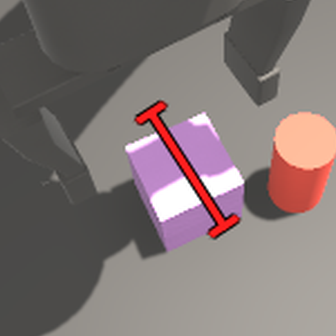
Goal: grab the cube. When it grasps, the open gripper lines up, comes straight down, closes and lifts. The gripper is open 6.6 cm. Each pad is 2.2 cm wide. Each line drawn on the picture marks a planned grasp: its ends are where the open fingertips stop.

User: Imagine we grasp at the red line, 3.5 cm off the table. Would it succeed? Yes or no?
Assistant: Yes
